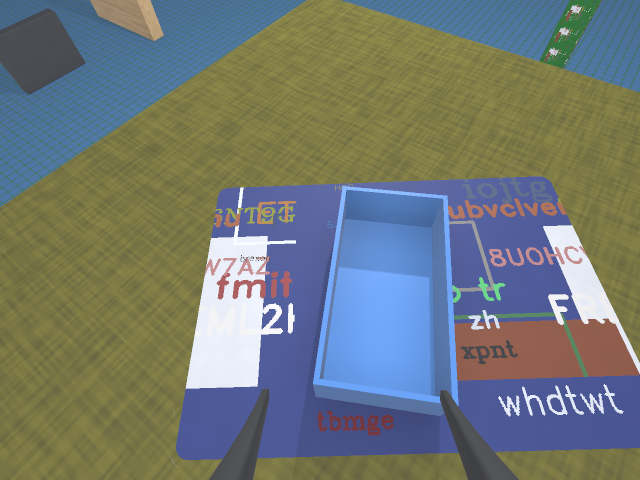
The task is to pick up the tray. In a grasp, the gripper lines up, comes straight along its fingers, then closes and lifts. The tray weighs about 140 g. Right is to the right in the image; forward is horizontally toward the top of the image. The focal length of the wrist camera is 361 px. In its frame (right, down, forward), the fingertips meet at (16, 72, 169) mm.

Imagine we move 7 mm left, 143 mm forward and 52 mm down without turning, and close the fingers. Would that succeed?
No

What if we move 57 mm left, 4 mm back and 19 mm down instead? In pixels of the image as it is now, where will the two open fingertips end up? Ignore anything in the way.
(164, 409) and (319, 411)

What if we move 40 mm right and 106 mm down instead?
(346, 420) and (459, 421)

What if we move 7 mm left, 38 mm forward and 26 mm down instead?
(268, 333) and (404, 333)

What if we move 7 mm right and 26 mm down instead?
(290, 402) and (441, 404)

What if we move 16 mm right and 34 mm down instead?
(306, 404) and (453, 406)

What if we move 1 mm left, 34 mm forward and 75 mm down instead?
(287, 360) and (402, 361)

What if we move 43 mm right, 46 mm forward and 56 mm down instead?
(350, 334) and (471, 334)

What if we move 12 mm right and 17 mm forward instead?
(295, 357) and (458, 358)
